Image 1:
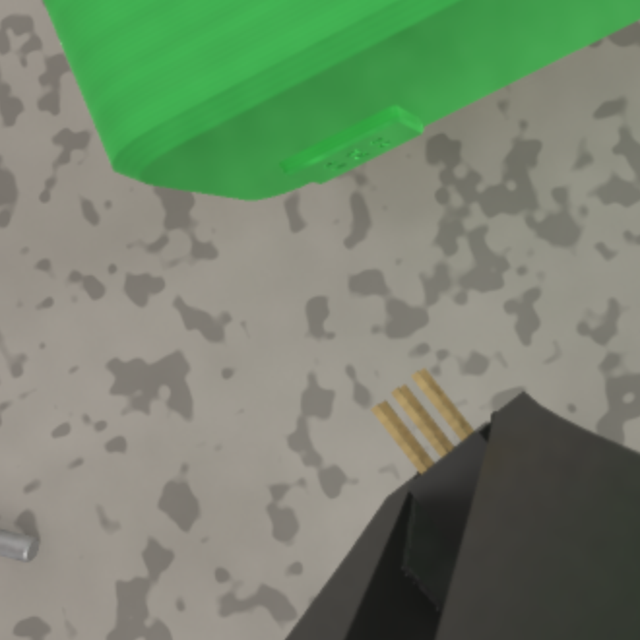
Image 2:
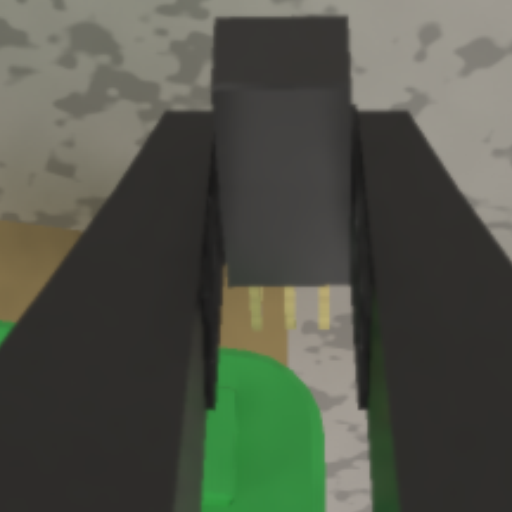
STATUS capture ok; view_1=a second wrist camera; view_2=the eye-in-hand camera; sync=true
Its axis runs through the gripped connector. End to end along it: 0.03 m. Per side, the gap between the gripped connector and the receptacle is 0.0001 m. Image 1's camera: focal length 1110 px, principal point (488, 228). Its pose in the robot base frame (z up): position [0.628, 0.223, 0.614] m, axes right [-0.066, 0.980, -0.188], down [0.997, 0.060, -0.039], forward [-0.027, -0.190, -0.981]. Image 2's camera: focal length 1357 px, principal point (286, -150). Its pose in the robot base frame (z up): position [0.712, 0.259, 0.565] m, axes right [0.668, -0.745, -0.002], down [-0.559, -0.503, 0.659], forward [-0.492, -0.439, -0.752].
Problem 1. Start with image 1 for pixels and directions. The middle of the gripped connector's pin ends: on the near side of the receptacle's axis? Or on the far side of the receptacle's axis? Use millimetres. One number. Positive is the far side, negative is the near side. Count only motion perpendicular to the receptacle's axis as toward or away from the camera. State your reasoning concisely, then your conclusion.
Image 1: tip at (398, 388), receptacle at (357, 154)
Image 2: tip at (290, 310), receptacle at (167, 433)
Let g be the gap along the axis, d the offset away from image 1's camera, and s the offset to the right in image 1
s ≈ -5.5 mm
In image 1 it looks 22.0 mm out along the axis: 0.98 g + 0.22 d + 0.01 s = 22.0
In image 2 it looks 11.3 mm out along the axis: 0.45 g + 0.89 d - 0.02 s = 11.3
Solving: g = 22.2 mm, d = 1.3 mm
Answer: 1.3

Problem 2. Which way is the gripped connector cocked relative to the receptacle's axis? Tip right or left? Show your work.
Tip at (398, 388)
10 mm back along its center line: (462, 471)
If it were straight, that would be at (440, 485)
The difference has a component of 26.3 px right
At about 10.6 px/mm, that's 26.3 / 10.6 = 2.5 mm
Its back end leans asin(2.5 / 10) = 14° that way, so its tip points left
Answer: Left

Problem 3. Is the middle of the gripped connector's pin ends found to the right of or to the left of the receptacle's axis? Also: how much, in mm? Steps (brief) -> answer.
Tip at (398, 388), receptacle at (357, 154)
Gap along the axis ≈ 22.3 mm
Pushed straight in, it lands at (307, 179)
Its miss has a component of 56.6 px left
Scale that way ≈ 10.25 px/mm
Offset = 56.6 / 10.25 = 5.5 mm
Answer: 5.5 mm left

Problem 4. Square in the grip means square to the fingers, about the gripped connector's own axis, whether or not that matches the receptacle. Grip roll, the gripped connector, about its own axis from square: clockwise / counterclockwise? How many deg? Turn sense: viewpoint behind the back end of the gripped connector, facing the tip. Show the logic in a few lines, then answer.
Across its tip, its midline runs from (375, 407) to (420, 369)
Square in the fingers, that would run from (375, 407) to (420, 369)
So it's rolled about 0°
Answer: 0 degrees

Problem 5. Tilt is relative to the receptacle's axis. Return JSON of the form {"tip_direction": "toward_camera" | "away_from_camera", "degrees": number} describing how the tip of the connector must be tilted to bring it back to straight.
{"tip_direction": "toward_camera", "degrees": 3}

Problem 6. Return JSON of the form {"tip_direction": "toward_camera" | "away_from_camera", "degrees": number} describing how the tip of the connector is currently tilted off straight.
{"tip_direction": "away_from_camera", "degrees": 3}
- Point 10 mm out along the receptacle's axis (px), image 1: (399, 247)
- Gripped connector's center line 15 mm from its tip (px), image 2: (286, 191)
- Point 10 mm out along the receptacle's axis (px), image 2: (188, 377)
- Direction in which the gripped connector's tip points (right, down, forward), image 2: [0.02, 0.77, 0.64]
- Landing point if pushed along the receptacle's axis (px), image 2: (231, 441)

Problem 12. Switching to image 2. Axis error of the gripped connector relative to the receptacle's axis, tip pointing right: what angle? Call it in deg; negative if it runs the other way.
14

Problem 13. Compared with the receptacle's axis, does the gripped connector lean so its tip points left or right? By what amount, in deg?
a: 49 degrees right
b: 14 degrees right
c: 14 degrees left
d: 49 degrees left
b
